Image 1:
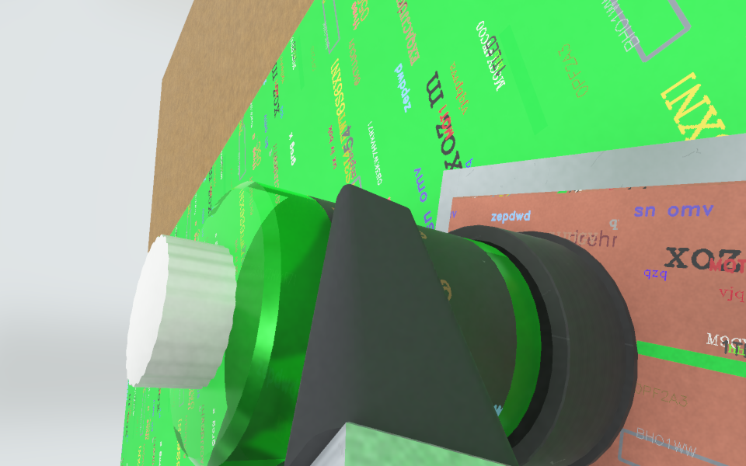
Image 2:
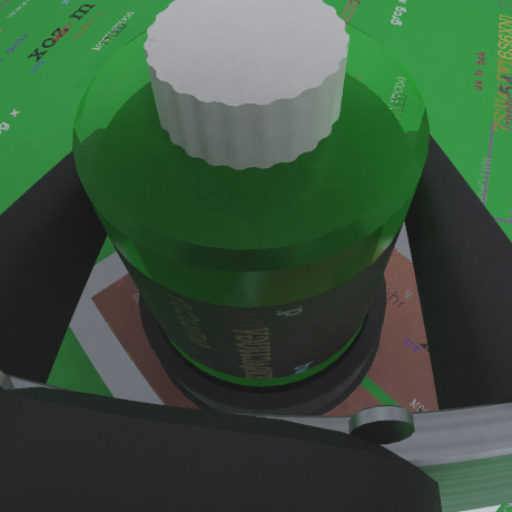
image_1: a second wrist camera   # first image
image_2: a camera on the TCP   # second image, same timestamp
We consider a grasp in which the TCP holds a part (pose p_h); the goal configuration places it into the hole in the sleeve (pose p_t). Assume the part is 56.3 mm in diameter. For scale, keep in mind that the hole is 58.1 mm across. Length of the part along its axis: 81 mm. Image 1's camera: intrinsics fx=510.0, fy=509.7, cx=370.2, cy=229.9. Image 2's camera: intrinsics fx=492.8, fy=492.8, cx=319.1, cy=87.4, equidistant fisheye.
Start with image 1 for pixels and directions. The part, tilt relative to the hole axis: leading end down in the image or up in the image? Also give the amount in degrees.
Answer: 2° down
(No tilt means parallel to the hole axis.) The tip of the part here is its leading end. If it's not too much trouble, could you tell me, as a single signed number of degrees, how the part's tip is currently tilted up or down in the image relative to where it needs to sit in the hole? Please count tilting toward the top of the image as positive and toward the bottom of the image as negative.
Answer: -2°
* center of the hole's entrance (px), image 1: [462, 344]
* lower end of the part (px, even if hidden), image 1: [459, 343]
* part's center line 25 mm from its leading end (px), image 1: [385, 335]
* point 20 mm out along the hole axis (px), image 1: [404, 341]
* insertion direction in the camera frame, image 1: [0.82, 0.17, 0.54]
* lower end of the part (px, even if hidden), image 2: [261, 284]
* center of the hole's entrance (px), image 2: [260, 287]
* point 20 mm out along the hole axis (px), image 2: [255, 254]
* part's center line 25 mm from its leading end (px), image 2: [257, 239]
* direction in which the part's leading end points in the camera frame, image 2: [-0.07, 0.73, 0.68]
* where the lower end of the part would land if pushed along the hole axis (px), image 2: [261, 286]
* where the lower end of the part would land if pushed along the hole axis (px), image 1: [462, 343]
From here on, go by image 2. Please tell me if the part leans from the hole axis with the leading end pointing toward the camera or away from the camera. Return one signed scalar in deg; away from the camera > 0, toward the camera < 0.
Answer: -1
